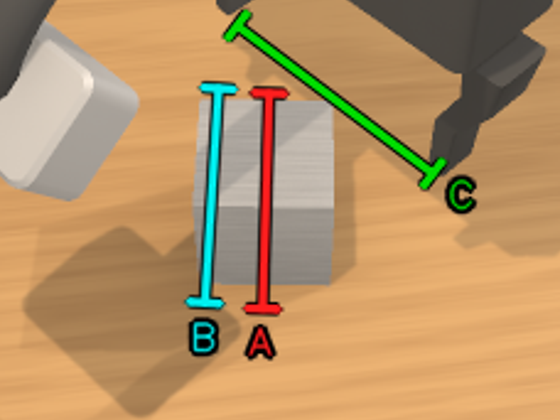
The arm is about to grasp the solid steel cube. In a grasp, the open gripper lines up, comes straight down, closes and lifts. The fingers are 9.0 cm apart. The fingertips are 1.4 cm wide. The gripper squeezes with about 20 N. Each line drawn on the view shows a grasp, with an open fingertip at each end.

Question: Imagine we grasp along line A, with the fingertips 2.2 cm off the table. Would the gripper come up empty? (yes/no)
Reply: no
